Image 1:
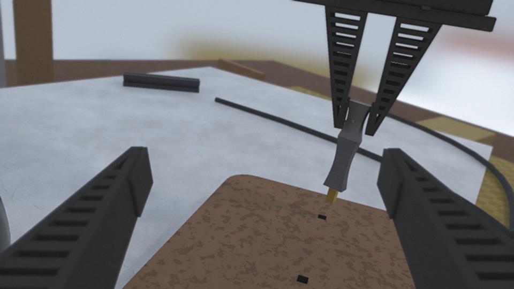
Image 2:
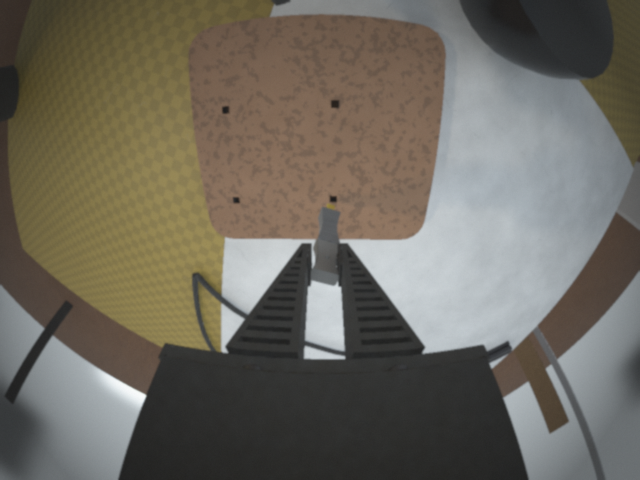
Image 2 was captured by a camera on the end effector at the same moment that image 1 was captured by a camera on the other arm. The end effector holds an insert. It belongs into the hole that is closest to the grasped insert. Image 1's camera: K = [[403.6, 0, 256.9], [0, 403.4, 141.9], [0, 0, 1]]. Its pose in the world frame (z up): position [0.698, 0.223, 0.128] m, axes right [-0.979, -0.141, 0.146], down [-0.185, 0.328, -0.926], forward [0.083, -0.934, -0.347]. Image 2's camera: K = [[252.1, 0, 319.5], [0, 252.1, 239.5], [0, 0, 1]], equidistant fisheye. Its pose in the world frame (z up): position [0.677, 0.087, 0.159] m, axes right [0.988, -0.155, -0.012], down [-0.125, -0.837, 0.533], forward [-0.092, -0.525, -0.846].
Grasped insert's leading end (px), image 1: (330, 200)
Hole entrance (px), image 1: (322, 217)
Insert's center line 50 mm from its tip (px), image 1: (358, 110)
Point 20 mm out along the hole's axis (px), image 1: (329, 184)
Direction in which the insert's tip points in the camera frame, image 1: [-0.23, 0.93, 0.27]
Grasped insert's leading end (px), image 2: (330, 207)
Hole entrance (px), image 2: (333, 199)
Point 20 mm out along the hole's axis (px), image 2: (334, 214)
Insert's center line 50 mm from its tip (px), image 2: (324, 270)
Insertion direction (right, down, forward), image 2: [0.01, -0.53, 0.85]
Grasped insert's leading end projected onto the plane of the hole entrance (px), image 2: (329, 200)
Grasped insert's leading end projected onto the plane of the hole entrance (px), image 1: (326, 217)

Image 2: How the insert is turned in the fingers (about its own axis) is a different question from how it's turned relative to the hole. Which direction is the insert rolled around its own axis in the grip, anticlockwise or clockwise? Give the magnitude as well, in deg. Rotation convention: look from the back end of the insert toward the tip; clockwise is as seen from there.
Unclear from this view: probably between 47° clockwise and 11° clockwise. A closer look or another angle would help.

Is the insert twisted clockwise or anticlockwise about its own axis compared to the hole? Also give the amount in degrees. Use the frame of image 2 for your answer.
Can't tell exactly from this view: probably between 32° clockwise and 3° anticlockwise. A closer look or another angle would help.

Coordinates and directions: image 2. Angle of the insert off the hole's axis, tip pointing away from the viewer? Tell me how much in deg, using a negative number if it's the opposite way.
-5

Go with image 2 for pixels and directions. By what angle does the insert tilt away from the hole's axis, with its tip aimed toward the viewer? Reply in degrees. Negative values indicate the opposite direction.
5

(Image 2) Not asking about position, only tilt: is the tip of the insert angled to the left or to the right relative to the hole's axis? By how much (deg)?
Right, 4°

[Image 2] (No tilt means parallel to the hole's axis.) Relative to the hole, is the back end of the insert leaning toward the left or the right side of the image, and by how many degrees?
Toward the left side, 4 degrees

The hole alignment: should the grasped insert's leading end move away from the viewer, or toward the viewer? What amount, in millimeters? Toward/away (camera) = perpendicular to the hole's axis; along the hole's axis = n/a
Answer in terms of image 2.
Toward, 0.4 mm

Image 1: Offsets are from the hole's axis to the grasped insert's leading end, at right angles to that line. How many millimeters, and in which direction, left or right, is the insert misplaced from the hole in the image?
2.2 mm, right

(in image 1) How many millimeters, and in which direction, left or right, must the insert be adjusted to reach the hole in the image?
2.2 mm, left
